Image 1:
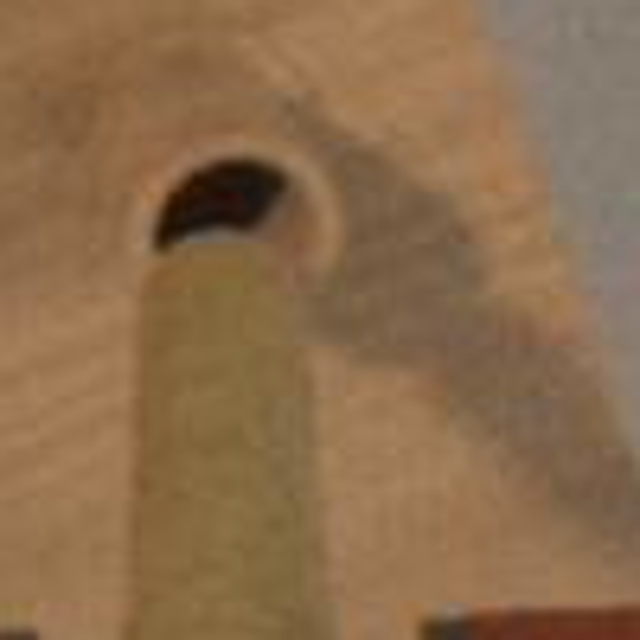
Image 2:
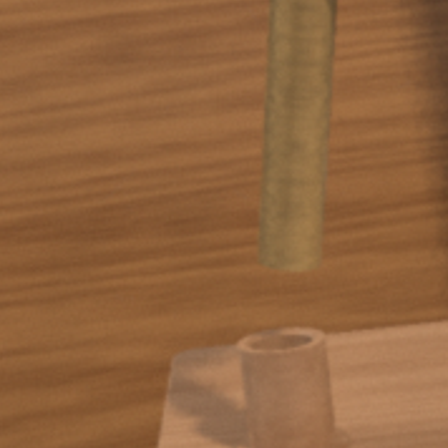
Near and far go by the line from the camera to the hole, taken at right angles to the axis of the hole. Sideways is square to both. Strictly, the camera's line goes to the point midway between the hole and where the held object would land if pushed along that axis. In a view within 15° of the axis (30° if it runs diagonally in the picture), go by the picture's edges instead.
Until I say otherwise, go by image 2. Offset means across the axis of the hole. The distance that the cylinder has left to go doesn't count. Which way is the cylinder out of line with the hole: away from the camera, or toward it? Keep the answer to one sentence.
It is out of line toward the camera.
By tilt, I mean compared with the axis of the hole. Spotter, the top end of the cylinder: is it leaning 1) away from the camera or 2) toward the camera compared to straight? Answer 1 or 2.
2
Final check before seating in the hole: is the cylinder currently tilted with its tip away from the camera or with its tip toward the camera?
It is tilted with its tip 3° away from the camera.
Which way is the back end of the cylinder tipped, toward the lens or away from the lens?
Toward the lens
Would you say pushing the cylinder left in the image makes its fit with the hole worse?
No
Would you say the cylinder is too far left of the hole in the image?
No
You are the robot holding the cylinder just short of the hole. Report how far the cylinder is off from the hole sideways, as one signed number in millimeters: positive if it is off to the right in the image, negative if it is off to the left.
+3 mm
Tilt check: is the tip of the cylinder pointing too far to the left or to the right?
left
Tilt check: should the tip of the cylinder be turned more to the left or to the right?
right
